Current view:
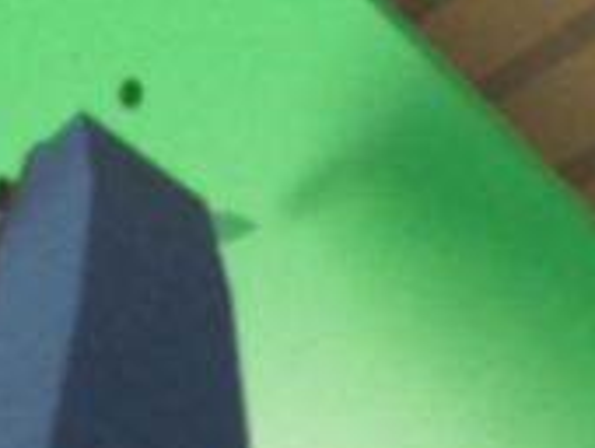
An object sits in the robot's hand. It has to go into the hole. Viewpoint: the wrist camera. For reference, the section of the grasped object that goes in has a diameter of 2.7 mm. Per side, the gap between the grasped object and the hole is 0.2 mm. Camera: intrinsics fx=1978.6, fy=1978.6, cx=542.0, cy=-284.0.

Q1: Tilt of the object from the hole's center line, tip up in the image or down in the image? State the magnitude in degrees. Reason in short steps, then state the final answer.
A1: Tip at [258, 226]
10 mm back along its center line: [178, 227]
If it were straight, that would be at [187, 235]
The difference has a component of 8.4 px up in the image
At about 12.59 px/mm, that's 8.4 / 12.59 = 0.7 mm
Its back end leans asin(0.7 / 10) = 4° that way, so its tip points down in the image
So: down, 4°
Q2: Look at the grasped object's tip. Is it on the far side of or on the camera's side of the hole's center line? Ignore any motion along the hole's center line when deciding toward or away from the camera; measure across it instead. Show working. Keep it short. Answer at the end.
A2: Tip at [258, 226], hole at [130, 94]
Gap along the axis ≈ 1.4 mm
Pushed straight in, it lands at [267, 225]
Its miss has a component of 132.3 px towards the camera
Scale that way ≈ 9.17 px/mm
Offset = 132.3 / 9.17 = 14.4 mm
So: camera's side
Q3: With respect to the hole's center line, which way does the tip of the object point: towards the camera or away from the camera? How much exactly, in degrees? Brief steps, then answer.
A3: If it were straight, the object would be seen about 35° from end-on
It's seen about 40° from end-on
Its back end leans 40 - 35 = 5° away from the camera, so its tip points towards the camera
So: towards, 5°
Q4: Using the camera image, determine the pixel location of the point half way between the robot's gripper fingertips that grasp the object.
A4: [75, 203]
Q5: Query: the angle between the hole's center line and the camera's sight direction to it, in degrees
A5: 38°
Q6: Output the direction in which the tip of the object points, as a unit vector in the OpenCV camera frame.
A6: [0.54, 0.20, 0.82]
